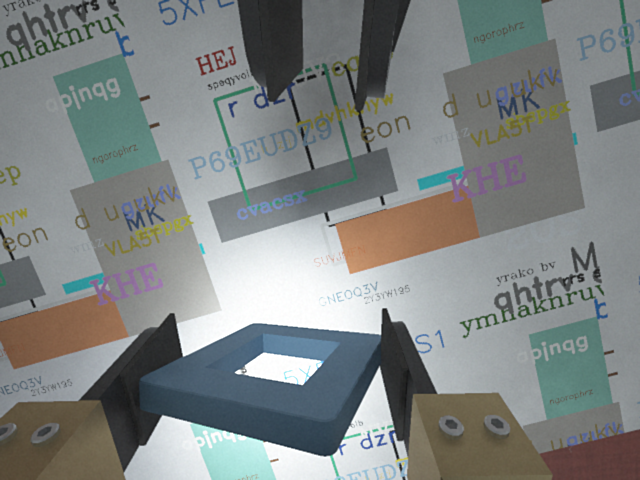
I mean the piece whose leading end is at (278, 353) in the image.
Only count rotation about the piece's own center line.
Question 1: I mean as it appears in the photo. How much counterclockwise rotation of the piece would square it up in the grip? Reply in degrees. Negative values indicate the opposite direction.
+21

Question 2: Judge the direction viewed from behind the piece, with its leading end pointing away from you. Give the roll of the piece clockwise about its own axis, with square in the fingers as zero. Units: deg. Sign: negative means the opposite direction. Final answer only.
-21

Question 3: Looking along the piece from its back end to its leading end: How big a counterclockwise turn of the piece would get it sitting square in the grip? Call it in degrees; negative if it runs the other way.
-21
